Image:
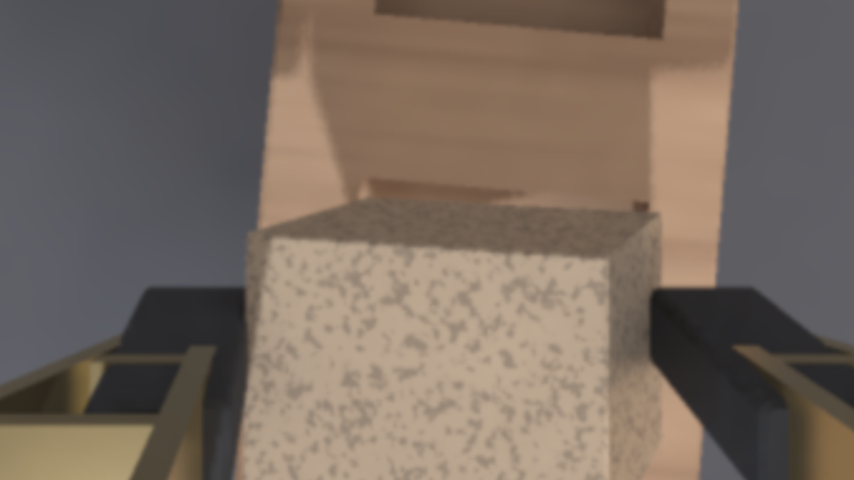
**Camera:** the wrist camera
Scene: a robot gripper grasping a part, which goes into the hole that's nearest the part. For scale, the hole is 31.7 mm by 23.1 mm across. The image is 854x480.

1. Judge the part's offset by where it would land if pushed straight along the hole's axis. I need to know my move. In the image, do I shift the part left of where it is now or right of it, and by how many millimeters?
Right of it, 1 mm
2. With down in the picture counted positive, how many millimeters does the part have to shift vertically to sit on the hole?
2 mm
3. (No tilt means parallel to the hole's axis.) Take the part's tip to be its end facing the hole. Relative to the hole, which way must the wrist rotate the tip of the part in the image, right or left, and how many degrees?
Left, 22.0 degrees
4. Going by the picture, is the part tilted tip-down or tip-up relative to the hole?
tip-down
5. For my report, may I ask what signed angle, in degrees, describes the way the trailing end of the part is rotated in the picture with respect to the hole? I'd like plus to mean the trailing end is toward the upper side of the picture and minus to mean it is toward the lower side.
+2.9°
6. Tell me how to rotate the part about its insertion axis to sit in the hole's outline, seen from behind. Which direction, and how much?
Clockwise, 4.9 degrees
